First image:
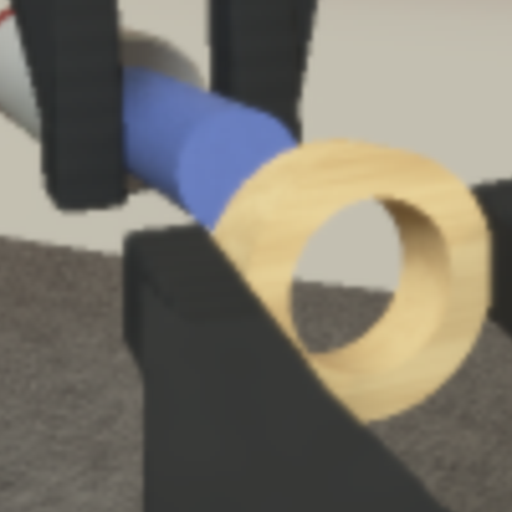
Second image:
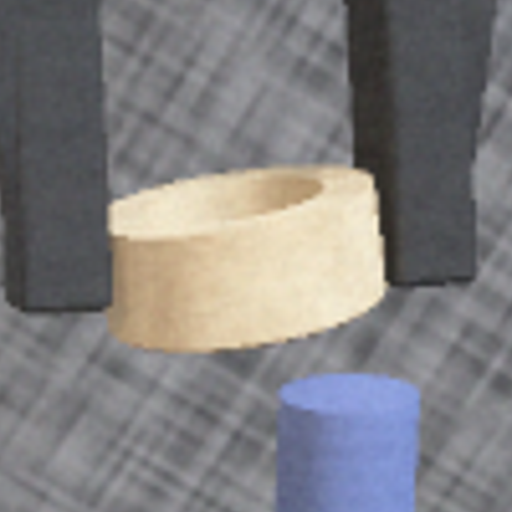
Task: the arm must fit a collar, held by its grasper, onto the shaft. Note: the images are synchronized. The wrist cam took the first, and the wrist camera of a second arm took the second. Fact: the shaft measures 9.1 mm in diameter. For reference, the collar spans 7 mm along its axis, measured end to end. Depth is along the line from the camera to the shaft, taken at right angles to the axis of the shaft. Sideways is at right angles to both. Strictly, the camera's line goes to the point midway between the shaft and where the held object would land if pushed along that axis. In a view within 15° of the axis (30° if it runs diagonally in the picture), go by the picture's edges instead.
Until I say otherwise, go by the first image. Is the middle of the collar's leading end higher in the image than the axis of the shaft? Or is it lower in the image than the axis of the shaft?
Lower

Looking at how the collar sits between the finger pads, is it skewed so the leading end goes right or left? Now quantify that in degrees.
Left, 8°
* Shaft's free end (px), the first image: [239, 171]
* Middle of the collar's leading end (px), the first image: [325, 269]
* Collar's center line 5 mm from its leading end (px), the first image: [356, 281]
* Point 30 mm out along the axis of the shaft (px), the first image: [373, 242]
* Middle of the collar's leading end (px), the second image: [246, 309]
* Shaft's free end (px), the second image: [348, 392]
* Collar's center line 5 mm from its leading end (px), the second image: [237, 236]
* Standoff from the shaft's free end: 4.2 mm
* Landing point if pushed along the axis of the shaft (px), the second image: [246, 371]
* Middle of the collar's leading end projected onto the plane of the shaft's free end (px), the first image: [308, 259]

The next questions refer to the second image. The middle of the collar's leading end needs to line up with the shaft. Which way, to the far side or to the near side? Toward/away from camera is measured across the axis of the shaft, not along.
Near side
